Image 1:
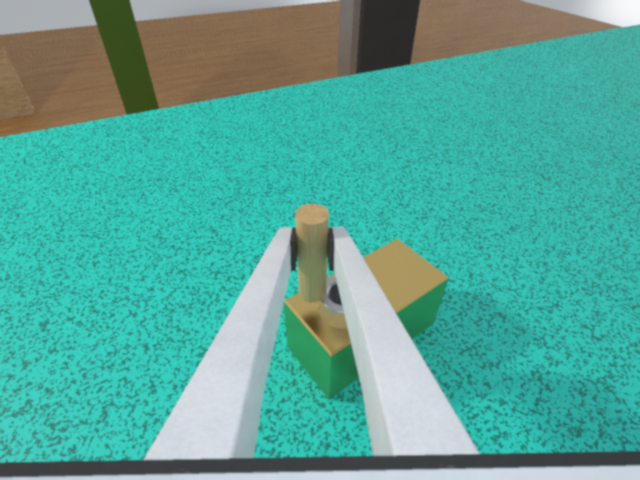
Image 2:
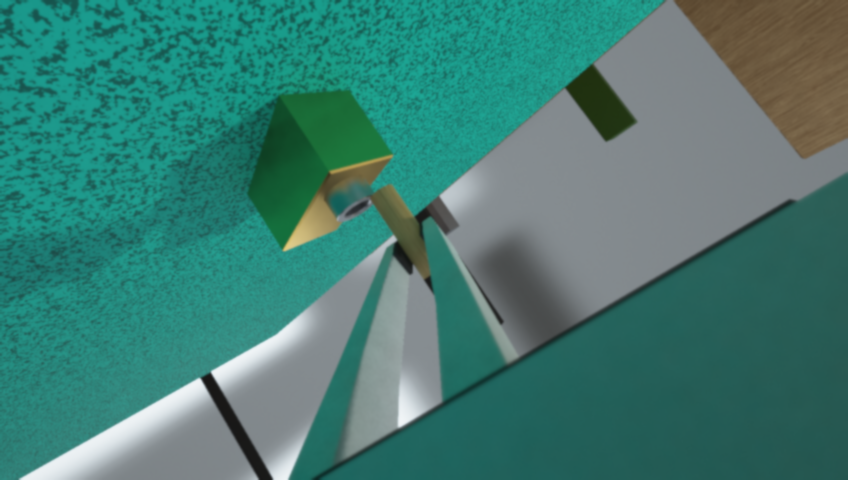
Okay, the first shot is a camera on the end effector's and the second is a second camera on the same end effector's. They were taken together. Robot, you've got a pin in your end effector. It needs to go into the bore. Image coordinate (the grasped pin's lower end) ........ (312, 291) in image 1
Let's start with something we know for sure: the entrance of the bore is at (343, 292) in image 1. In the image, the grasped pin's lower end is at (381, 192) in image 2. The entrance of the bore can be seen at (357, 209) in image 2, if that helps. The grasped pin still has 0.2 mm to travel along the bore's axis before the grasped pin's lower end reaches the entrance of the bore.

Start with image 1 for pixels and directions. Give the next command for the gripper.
Shift the pin 14.6 mm to the right. Then guide it straight in.
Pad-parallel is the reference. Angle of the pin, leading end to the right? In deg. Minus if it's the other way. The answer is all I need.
0
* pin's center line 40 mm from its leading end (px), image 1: (312, 227)
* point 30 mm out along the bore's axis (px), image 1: (346, 246)
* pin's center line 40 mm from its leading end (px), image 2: (426, 259)
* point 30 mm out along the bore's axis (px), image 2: (390, 259)
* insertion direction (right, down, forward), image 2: [-0.56, -0.83, 0.09]
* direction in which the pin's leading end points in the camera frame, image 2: [-0.56, -0.83, 0.09]
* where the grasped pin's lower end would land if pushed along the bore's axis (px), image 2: (381, 192)
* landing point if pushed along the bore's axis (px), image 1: (312, 292)
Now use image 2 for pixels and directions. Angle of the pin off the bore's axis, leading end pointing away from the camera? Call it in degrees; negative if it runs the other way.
0
